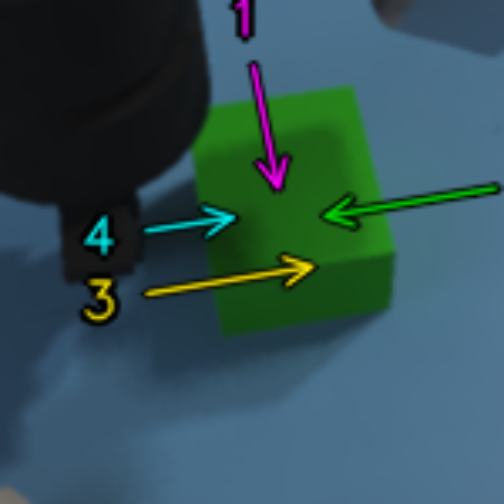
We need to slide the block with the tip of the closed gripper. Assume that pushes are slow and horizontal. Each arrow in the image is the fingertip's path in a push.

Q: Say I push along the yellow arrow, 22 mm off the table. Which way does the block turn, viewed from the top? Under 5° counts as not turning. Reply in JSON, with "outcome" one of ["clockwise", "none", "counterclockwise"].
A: {"outcome": "counterclockwise"}
